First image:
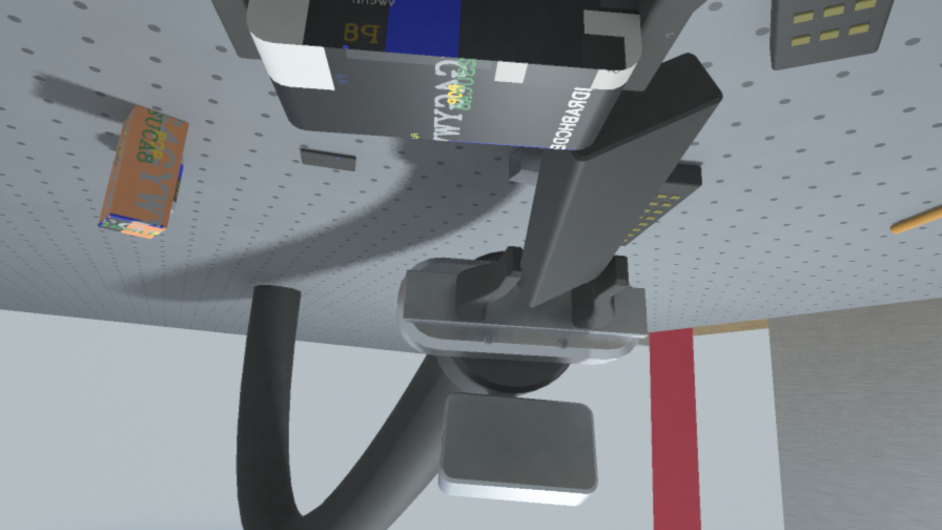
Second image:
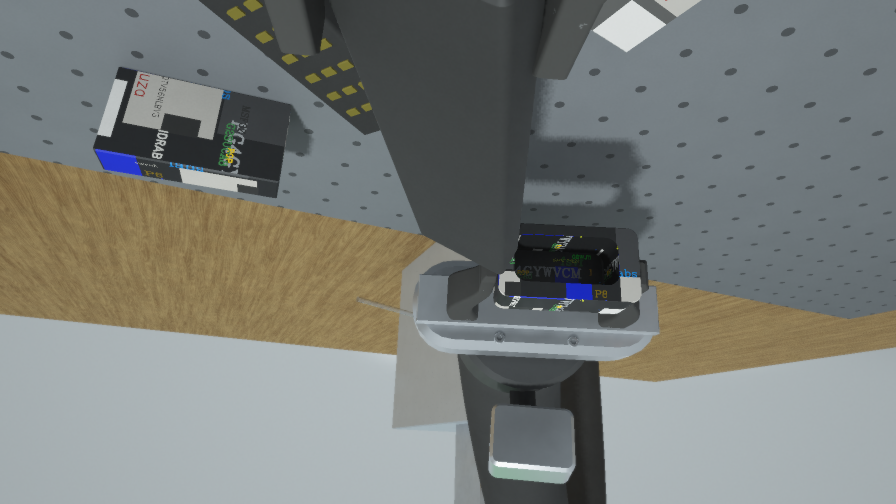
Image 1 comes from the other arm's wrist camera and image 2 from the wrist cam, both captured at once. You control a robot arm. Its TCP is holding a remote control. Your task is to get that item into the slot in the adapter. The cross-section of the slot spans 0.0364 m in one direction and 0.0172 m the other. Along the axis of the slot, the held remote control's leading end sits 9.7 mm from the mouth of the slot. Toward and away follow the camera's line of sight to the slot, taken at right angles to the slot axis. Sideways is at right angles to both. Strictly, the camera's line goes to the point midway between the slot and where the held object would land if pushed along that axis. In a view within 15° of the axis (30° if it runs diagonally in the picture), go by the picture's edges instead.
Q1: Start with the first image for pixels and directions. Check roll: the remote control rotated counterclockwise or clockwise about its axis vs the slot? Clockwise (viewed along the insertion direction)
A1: clockwise

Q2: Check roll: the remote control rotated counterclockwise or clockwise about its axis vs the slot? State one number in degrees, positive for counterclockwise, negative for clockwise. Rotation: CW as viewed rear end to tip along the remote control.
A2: -27

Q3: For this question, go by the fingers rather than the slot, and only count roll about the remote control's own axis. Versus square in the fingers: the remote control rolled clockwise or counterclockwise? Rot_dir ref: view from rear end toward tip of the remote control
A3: clockwise

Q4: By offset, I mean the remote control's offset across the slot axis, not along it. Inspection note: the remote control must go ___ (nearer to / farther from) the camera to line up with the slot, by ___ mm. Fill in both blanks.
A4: Nearer to, 12.0 mm

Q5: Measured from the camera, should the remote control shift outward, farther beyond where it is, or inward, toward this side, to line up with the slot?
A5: Inward

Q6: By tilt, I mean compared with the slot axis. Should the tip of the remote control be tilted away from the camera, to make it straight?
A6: Yes

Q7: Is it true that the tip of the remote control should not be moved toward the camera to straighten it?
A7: Yes

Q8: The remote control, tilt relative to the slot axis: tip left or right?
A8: left

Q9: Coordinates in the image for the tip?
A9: [638, 103]

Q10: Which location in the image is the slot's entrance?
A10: [452, 64]

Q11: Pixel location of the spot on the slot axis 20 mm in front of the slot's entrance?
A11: [448, 129]

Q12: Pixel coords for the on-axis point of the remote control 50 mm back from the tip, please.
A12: [589, 209]

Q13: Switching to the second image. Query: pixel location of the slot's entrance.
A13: [566, 259]

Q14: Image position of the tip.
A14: [468, 239]

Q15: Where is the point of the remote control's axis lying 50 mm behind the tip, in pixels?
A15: [458, 171]

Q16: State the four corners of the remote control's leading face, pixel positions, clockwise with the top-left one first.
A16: [437, 206], [516, 246], [501, 274], [421, 232]

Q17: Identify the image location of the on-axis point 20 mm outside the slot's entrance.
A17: [580, 240]

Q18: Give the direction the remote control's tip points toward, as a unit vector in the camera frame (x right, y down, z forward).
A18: [0.08, 0.32, 0.94]

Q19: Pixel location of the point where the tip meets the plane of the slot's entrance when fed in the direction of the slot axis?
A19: [467, 248]

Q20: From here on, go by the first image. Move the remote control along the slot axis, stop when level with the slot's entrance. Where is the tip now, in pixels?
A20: [658, 70]

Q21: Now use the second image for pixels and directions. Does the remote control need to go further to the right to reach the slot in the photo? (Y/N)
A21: Y

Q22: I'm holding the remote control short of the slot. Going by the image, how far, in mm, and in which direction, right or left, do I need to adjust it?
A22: 33.0 mm, right
